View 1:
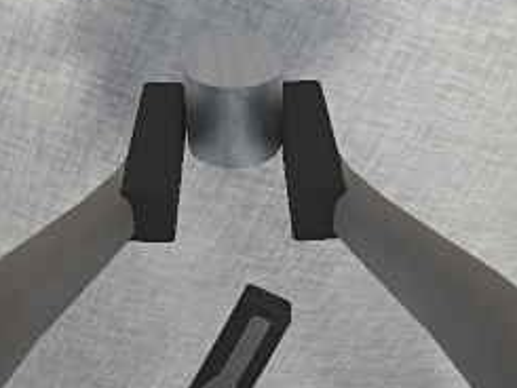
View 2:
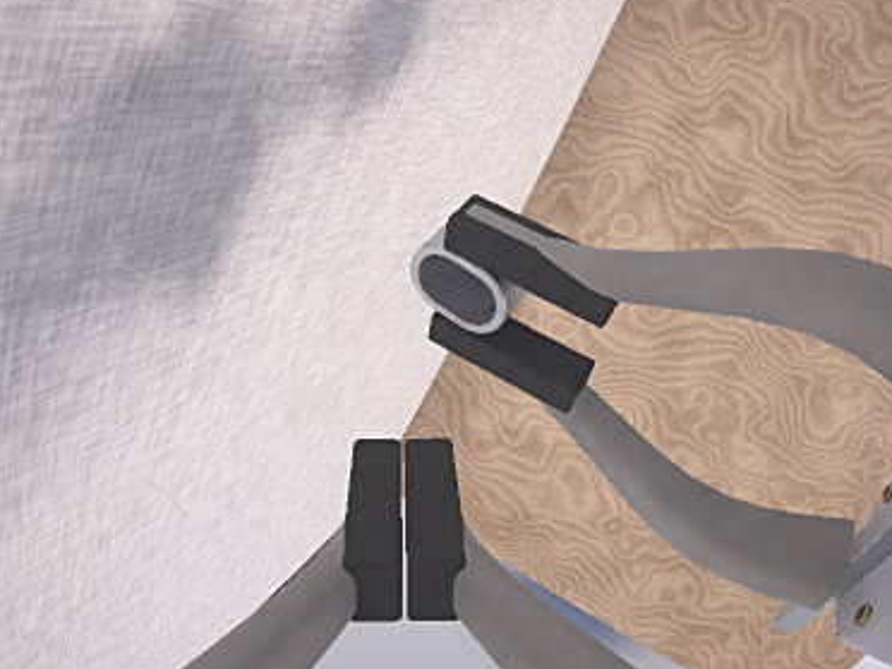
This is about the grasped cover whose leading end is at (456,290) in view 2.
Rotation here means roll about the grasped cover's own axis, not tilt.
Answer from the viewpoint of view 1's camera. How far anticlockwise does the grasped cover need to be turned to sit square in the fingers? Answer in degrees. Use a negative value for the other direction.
-7
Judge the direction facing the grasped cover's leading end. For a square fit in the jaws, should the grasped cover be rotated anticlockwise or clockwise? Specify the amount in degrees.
anticlockwise, 7°
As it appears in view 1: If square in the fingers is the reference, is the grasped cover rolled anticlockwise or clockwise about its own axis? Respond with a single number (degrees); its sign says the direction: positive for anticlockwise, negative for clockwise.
7
